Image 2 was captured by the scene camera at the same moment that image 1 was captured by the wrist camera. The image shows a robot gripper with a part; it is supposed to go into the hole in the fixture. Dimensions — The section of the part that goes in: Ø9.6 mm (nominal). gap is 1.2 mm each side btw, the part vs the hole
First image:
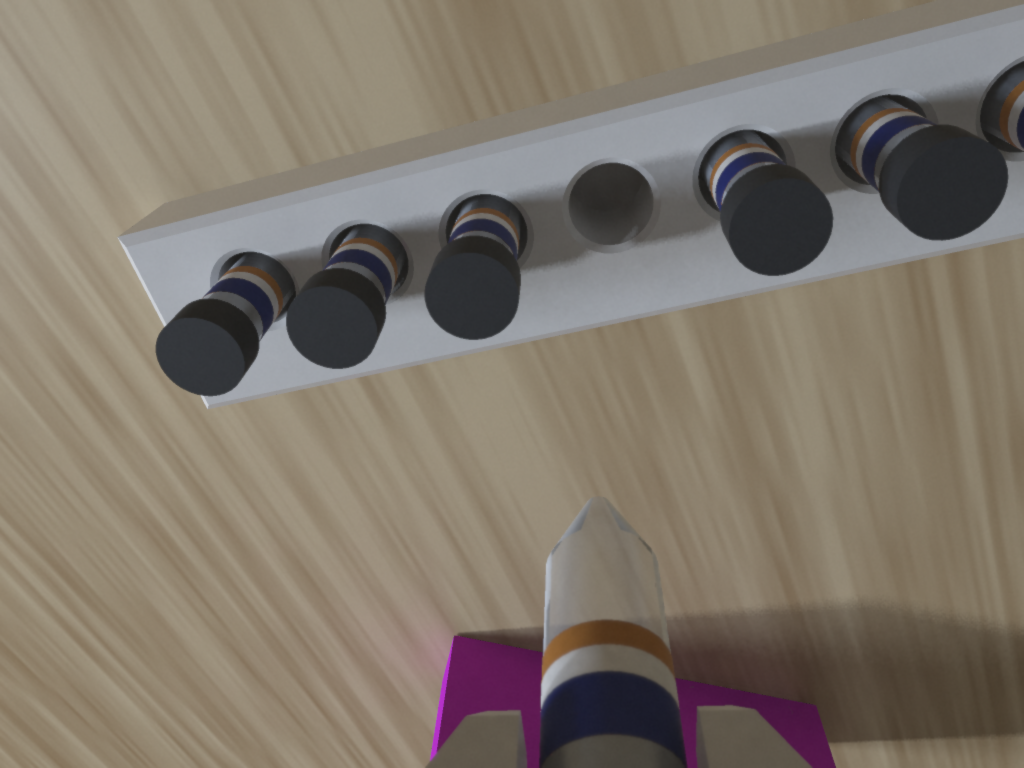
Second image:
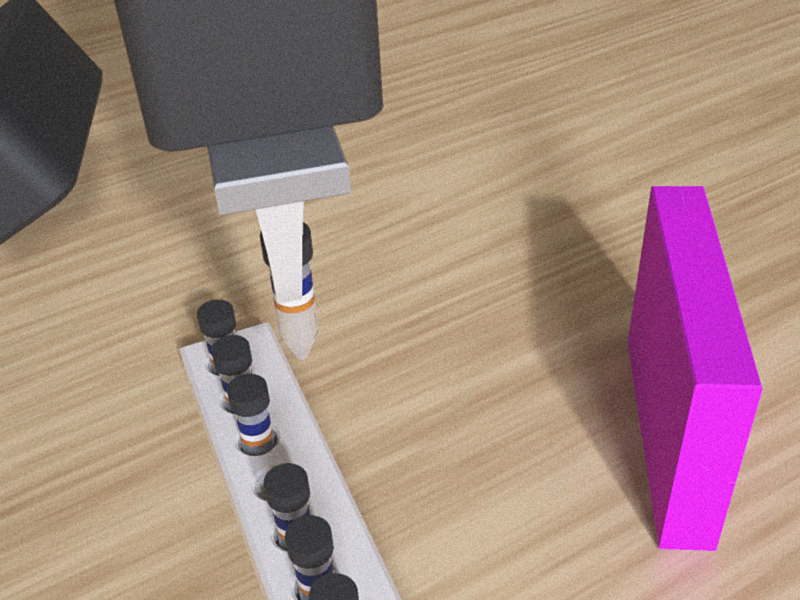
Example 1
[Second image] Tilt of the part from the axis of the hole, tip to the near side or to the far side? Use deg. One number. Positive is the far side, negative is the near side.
0

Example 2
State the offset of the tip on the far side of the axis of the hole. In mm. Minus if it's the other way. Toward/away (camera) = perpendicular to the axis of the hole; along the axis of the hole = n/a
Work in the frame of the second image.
-4.0

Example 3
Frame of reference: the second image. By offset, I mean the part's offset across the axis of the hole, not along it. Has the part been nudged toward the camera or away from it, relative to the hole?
Toward it

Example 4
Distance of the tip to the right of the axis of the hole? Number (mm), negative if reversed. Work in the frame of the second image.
12.6

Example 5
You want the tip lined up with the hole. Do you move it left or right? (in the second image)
Left
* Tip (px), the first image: (598, 506)
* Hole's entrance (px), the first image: (611, 206)
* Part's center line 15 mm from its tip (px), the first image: (605, 628)
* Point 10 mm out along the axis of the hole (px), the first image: (615, 231)
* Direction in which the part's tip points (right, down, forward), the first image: [0.06, -0.51, 0.86]
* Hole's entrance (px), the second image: (275, 482)
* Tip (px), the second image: (302, 356)
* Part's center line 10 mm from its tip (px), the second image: (298, 326)
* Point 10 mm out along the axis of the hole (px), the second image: (270, 459)
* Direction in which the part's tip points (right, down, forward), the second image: [0.03, 0.76, 0.65]
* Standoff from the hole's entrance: 50.3 mm
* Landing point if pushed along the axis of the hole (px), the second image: (321, 484)
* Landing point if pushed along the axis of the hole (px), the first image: (585, 291)

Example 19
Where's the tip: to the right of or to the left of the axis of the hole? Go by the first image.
Left

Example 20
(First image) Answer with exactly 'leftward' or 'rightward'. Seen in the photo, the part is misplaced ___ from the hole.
leftward
